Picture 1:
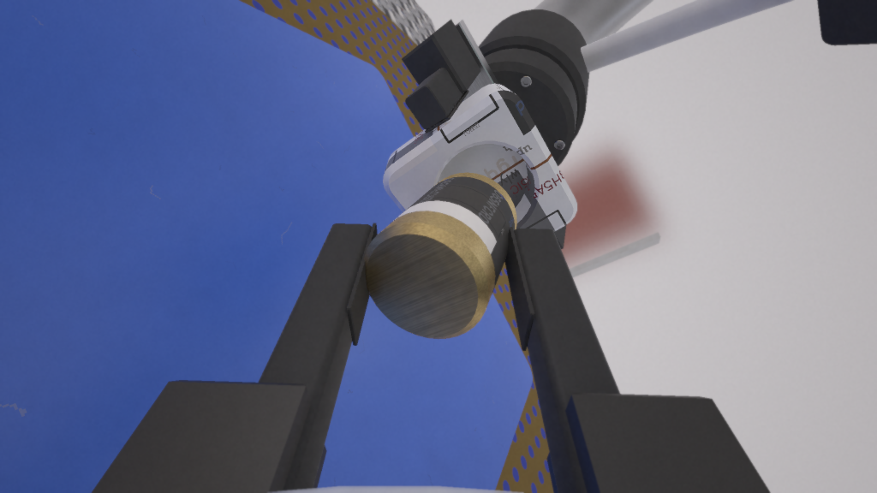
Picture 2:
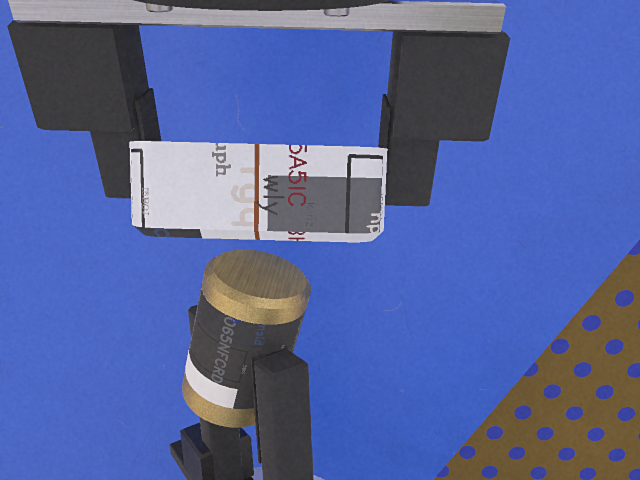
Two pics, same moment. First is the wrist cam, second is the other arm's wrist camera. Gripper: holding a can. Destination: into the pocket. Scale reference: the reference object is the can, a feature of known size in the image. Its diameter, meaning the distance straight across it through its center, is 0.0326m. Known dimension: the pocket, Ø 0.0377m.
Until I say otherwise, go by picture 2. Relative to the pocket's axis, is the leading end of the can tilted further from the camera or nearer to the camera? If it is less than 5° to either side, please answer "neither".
nearer
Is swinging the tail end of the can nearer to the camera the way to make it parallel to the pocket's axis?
yes
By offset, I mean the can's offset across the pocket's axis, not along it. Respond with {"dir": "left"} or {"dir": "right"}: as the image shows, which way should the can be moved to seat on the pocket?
{"dir": "right"}
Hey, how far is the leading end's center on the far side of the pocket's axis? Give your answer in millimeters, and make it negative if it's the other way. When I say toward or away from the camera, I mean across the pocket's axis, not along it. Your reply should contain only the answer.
+8
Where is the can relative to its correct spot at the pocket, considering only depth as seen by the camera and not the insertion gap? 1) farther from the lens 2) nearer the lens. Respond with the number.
1
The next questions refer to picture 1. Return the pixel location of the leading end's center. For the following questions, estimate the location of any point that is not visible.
(470, 217)
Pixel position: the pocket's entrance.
(485, 194)
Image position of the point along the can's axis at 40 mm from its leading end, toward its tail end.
(431, 272)
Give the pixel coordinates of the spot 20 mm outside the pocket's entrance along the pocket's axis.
(494, 216)
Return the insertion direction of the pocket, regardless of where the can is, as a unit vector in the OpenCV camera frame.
[-0.02, -0.49, 0.87]
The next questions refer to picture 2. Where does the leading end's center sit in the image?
(260, 272)
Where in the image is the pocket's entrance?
(264, 227)
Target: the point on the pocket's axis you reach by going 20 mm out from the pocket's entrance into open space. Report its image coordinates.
(264, 296)
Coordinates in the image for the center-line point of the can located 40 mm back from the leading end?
(235, 375)
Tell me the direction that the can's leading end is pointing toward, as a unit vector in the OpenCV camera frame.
[0.26, -0.88, -0.39]
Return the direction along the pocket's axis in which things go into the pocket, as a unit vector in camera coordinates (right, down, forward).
[0.03, -0.99, -0.14]
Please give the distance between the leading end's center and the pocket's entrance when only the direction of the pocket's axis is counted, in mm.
15 mm
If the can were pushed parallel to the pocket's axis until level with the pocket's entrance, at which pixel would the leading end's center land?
(261, 223)
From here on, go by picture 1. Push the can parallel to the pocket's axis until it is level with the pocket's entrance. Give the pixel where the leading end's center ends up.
(466, 201)
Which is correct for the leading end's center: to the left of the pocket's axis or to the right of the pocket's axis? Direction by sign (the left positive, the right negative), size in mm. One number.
+8
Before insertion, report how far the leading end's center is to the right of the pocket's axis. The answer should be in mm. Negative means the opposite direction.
-8
